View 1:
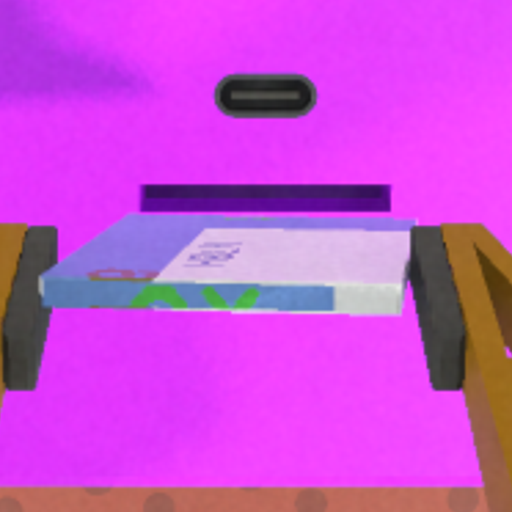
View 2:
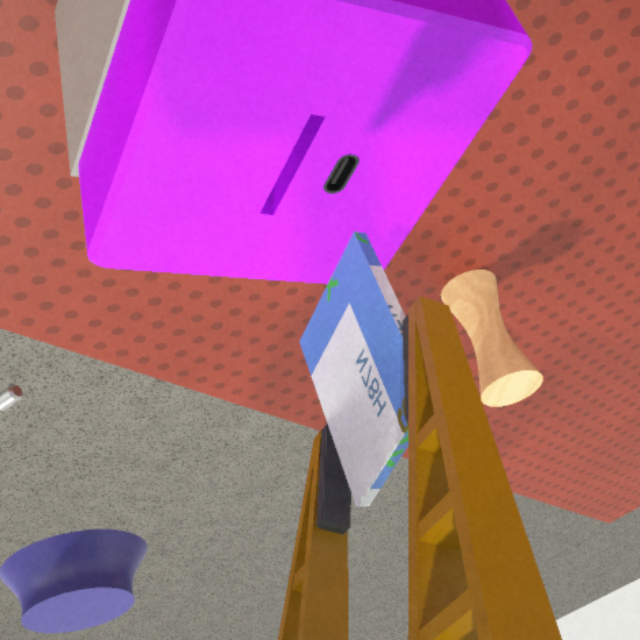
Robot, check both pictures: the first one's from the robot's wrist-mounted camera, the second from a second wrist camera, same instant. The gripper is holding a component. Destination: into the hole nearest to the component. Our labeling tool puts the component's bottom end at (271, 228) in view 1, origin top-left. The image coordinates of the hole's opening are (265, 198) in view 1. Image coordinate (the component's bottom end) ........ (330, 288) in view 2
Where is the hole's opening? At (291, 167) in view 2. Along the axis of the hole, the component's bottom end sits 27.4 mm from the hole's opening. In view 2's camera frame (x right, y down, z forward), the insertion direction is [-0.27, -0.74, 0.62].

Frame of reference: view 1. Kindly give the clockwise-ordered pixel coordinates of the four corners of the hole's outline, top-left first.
(139, 183), (391, 183), (391, 212), (139, 212)
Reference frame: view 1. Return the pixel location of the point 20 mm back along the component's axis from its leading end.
(240, 266)
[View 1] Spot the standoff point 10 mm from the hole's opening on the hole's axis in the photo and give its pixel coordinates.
(267, 209)
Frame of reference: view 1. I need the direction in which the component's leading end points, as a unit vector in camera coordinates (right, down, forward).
[0.13, -0.05, 0.99]
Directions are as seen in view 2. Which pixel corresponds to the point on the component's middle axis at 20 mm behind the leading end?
(369, 385)
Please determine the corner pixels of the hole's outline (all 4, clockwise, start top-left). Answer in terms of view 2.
(310, 114), (325, 116), (273, 215), (259, 213)
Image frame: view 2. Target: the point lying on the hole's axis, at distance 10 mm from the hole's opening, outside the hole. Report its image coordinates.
(304, 208)
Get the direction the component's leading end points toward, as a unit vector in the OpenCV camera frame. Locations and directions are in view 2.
[-0.30, -0.65, 0.70]
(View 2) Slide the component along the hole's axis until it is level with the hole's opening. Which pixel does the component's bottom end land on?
(292, 167)
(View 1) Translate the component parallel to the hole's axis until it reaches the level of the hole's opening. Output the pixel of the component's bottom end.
(265, 194)
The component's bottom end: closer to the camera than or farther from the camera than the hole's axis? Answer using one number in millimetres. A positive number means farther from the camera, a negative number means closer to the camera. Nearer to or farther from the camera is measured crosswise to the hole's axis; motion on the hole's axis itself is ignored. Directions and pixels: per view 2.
0.2
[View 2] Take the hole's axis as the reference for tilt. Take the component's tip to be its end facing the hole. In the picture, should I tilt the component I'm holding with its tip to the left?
No
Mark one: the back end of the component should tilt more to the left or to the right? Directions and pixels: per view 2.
left
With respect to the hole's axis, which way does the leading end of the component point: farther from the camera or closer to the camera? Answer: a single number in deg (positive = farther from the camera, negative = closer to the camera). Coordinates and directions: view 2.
7
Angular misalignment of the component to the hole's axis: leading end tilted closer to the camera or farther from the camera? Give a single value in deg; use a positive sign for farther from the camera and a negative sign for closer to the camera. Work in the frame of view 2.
7
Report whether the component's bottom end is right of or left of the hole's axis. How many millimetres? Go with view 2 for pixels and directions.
0.3 mm right
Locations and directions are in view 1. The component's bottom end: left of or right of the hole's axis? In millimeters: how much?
0.0 mm
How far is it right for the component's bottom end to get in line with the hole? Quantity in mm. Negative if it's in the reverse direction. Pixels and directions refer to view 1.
0.0
